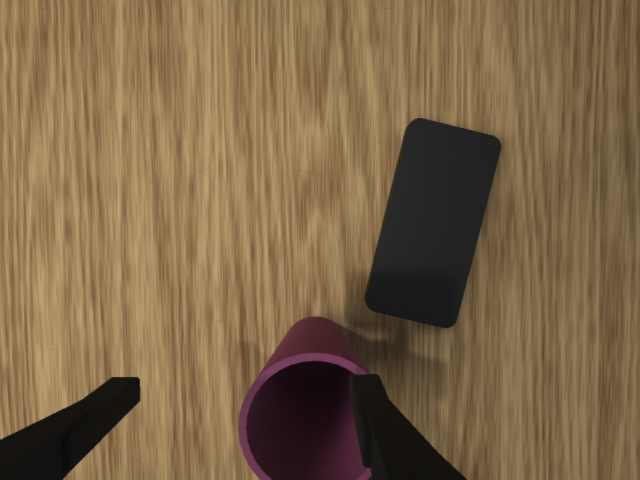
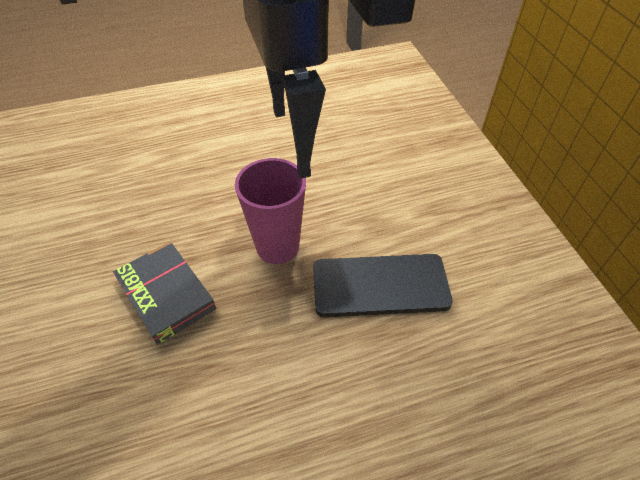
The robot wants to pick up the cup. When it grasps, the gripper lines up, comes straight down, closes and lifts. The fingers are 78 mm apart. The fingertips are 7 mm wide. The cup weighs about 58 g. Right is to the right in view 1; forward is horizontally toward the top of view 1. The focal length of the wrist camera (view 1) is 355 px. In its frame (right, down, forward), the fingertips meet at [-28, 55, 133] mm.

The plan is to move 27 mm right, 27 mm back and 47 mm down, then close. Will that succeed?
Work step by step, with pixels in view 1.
Open fingertips: [240, 398] and [393, 397]
Their height above the table: 73 mm
Way in: clear.
The fingers overlap it by 26 mm from their tips.
Width at the pads: 66 mm
Once gripped, the pads press on it head-on.
Weight: about 58 g
Center of mass: [315, 377], 0 mm horizontally from the middle of where it's gripped
The pads can hold that.
Answer: Yes

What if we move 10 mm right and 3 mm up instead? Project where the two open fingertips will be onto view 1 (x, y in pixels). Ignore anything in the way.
[164, 393] and [377, 391]

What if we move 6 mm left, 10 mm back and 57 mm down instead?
[182, 357] and [328, 356]

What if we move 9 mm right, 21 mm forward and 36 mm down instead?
[197, 310] and [362, 308]

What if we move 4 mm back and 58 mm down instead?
[194, 347] and [339, 345]

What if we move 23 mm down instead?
[167, 364] and [344, 362]

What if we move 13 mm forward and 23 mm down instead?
[166, 336] and [344, 334]

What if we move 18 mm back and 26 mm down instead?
[170, 401] and [344, 399]
